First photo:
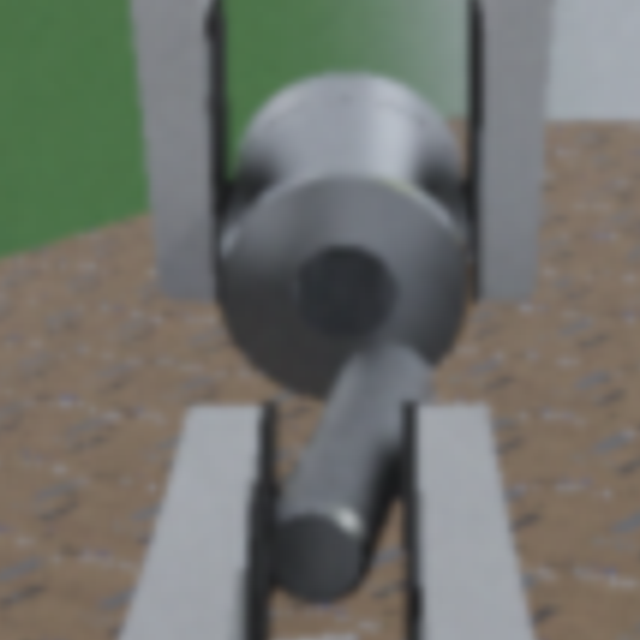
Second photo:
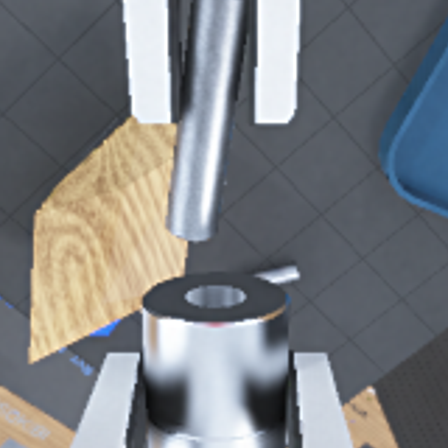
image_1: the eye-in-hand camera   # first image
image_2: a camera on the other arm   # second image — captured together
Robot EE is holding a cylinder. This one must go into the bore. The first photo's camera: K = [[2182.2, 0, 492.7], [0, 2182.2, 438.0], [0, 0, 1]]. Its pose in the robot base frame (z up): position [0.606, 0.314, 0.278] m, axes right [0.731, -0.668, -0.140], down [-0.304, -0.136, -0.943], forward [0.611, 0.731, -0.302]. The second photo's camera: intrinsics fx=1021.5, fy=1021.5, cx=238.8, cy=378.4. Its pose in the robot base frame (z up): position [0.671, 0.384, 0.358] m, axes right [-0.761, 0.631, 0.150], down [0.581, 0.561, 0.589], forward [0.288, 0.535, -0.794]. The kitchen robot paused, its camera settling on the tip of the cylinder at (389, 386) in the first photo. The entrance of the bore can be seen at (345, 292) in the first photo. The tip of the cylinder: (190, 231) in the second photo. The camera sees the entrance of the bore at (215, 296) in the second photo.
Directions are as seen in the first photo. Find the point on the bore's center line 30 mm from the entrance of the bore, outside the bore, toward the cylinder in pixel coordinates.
(339, 473)

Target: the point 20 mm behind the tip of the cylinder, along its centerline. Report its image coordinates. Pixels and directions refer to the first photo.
(347, 479)

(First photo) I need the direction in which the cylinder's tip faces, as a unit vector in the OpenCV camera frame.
[0.10, -0.35, 0.93]

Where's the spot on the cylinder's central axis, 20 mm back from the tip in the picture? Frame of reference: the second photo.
(209, 91)

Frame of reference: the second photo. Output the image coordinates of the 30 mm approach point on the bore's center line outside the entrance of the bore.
(213, 74)

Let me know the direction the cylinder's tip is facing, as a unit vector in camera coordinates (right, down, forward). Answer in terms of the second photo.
[-0.15, 0.82, 0.55]

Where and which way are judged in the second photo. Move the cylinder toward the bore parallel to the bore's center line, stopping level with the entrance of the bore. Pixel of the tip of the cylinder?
(191, 284)

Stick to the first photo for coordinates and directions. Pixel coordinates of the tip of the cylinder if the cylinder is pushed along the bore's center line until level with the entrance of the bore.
(389, 342)

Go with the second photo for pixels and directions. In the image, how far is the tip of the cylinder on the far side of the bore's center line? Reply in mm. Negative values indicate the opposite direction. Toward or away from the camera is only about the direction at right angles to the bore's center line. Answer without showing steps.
4.6

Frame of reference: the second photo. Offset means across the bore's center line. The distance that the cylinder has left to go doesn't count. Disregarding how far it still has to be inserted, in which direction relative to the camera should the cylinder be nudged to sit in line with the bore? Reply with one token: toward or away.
toward

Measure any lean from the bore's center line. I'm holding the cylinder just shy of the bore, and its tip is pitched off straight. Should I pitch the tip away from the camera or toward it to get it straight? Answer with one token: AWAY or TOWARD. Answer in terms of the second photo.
TOWARD

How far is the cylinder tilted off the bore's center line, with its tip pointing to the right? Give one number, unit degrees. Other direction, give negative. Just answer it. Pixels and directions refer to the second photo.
-8

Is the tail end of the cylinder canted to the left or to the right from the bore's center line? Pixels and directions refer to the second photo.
right

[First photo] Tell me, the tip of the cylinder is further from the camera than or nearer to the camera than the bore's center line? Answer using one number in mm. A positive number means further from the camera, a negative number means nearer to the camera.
4.4

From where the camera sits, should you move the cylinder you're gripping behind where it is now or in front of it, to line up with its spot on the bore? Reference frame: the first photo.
In front
